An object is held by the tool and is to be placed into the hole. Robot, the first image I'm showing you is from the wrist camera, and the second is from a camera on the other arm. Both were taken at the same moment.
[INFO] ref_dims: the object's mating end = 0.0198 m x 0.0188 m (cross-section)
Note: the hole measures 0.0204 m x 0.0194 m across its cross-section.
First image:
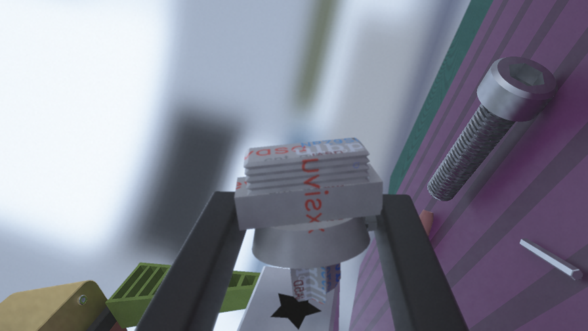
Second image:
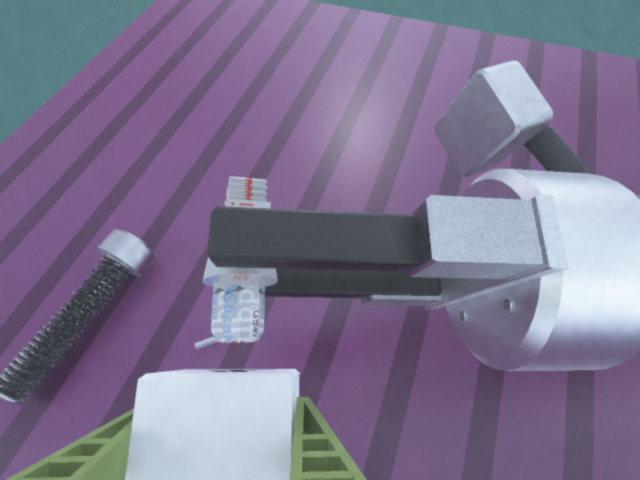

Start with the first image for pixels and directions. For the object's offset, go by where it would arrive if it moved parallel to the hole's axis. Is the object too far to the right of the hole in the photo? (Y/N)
Y
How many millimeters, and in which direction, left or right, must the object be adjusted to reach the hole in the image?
7.6 mm, left
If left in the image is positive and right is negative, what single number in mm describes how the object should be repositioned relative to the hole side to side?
+7.6 mm
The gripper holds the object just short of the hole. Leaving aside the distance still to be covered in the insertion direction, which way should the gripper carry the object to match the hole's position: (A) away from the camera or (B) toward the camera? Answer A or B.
A
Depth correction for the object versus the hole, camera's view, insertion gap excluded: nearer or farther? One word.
farther
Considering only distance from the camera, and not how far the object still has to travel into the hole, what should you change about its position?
Move it farther from the camera
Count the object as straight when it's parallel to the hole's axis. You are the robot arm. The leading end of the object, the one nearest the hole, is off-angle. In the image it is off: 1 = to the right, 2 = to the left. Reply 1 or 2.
1
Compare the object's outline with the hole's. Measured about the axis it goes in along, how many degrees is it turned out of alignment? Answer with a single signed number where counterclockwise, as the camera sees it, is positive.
+17 degrees
